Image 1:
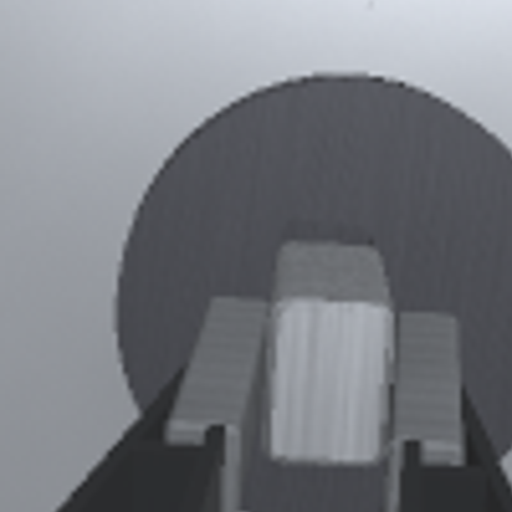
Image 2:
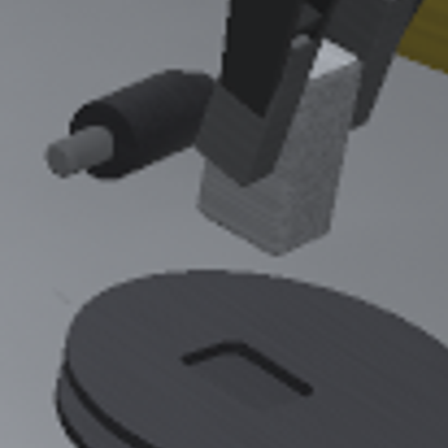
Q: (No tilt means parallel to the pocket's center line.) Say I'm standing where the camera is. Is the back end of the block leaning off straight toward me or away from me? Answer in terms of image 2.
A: Toward
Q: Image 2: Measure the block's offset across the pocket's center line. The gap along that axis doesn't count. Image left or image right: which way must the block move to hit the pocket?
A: Image right
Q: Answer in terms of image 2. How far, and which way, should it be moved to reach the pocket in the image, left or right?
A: 3 mm right
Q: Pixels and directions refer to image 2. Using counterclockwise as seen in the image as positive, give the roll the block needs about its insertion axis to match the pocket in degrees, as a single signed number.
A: -4
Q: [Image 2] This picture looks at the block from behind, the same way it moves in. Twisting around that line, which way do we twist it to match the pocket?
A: Clockwise.
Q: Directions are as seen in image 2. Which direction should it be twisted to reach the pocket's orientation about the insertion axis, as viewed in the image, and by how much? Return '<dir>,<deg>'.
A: clockwise,4
